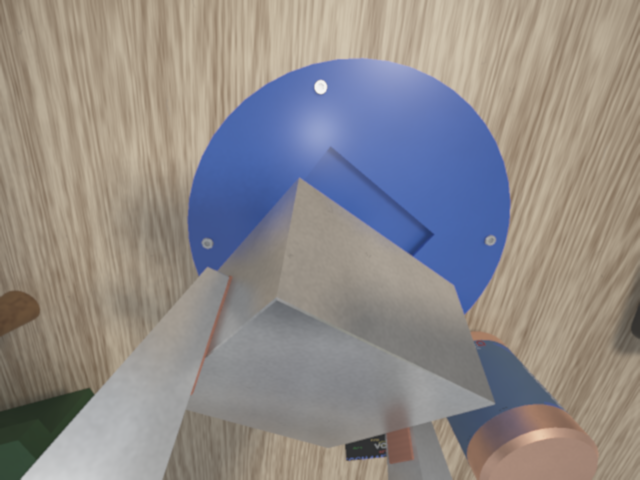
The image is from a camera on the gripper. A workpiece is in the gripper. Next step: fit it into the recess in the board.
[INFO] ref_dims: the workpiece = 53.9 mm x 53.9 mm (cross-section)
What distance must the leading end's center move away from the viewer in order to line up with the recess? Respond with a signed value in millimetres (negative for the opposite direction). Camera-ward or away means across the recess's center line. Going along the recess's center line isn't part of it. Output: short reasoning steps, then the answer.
Leading end at (319, 289), recess at (339, 245)
Gap along the axis ≈ 39.7 mm
Pushed straight in, it lands at (315, 241)
Its miss has a component of 8.2 px toward the viewer
Scale that way ≈ 2.21 px/mm
Offset = 8.2 / 2.21 = 3.7 mm
=> 3.7

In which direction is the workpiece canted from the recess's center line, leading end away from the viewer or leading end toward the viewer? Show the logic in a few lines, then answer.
If it were straight, the workpiece would be seen about 30° from end-on
It's seen about 52° from end-on
Its rear end leans 52 - 30 = 22° away from the viewer, so its leading end points toward the viewer
=> Toward

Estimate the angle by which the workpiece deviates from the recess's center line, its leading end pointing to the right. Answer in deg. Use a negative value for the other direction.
9

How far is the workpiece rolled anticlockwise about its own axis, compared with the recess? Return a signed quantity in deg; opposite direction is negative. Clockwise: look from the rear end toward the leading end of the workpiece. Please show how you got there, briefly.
Across its leading end, its midline runs from (239, 245) to (383, 322)
Matched to the recess, that would run from (239, 245) to (382, 323)
So it's rolled about 0°
=> 0

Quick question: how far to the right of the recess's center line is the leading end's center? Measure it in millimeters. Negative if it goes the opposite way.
-9.6
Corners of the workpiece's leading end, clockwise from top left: (299, 176), (453, 284), (331, 351), (197, 292)
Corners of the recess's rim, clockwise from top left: (330, 145), (434, 234), (346, 325), (244, 256)
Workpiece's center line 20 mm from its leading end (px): (315, 353)
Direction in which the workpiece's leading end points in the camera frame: [0.05, -0.68, 0.73]
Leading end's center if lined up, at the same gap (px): (353, 293)
